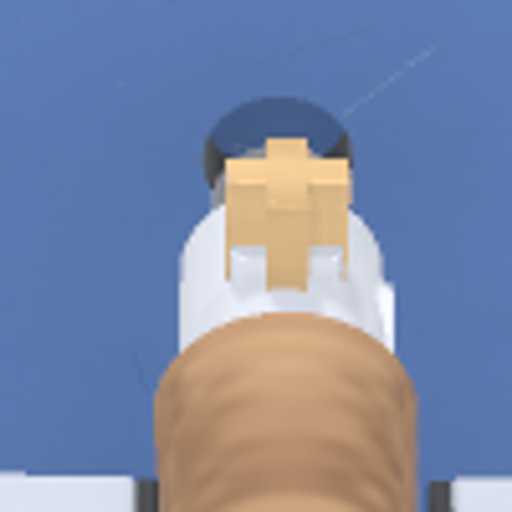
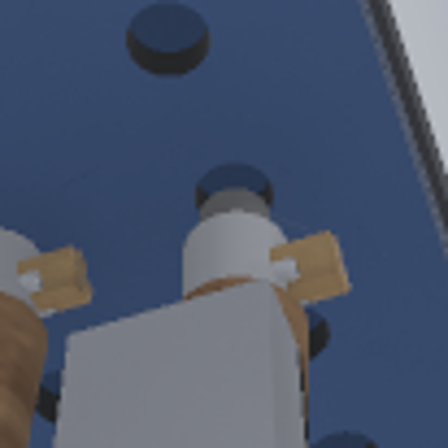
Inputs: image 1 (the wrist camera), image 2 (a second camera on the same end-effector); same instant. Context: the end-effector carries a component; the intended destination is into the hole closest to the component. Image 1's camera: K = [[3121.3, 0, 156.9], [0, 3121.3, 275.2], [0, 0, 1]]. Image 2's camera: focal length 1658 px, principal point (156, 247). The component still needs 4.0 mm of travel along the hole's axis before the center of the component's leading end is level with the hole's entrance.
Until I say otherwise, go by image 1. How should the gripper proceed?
It's lined up and straight, so push it straight in.
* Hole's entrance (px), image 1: (277, 159)
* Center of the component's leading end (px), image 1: (279, 197)
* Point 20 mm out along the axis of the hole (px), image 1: (284, 367)
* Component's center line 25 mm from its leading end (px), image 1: (286, 473)
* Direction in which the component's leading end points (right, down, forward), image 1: [0.02, -0.58, 0.81]
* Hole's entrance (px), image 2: (234, 196)
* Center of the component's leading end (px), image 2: (234, 216)
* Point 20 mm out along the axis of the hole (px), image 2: (237, 306)
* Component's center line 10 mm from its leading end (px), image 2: (236, 270)
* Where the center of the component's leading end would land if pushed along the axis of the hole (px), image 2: (234, 196)
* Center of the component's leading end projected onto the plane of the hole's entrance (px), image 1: (278, 159)
